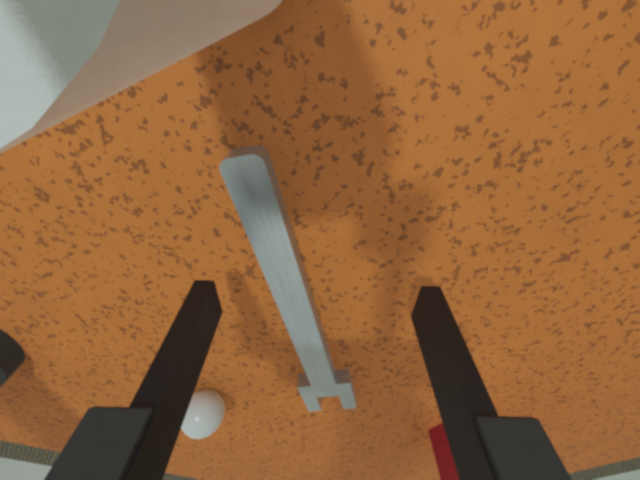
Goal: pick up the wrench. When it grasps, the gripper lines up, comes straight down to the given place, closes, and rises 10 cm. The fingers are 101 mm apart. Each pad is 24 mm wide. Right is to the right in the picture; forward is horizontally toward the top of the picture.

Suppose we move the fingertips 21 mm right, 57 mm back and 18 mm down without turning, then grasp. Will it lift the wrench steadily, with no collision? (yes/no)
yes

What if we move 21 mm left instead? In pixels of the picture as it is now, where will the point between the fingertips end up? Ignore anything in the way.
(276, 297)
